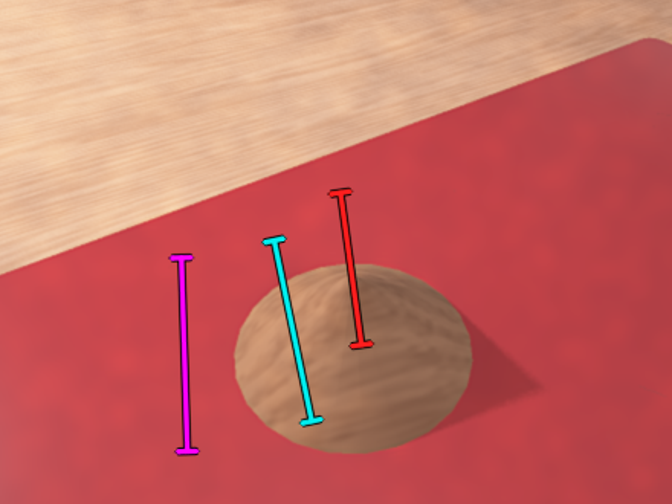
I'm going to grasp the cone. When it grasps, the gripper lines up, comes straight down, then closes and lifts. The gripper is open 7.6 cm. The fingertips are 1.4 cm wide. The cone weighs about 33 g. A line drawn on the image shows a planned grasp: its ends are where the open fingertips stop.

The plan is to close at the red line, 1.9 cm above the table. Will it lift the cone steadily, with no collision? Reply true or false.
false
